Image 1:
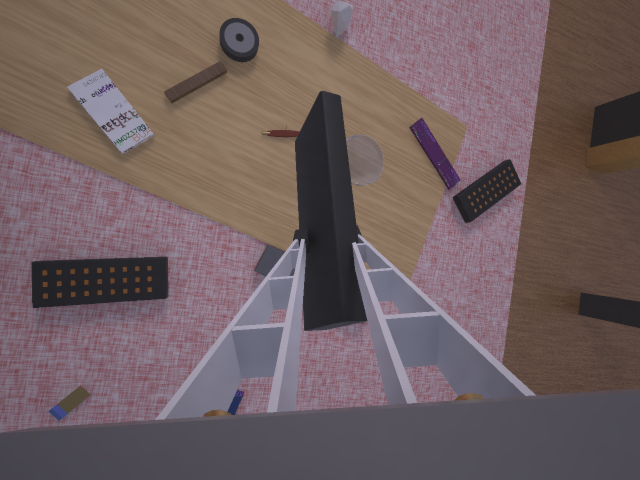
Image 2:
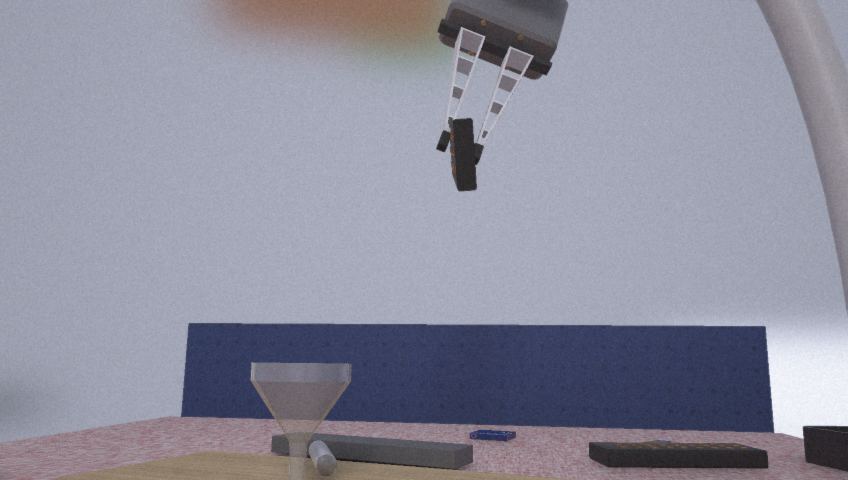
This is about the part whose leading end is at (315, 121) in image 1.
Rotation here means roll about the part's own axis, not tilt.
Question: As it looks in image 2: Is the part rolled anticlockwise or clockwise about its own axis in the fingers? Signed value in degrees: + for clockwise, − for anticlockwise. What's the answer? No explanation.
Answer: -25
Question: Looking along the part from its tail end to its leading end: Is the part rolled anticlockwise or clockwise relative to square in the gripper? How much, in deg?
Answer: Clockwise, 25°
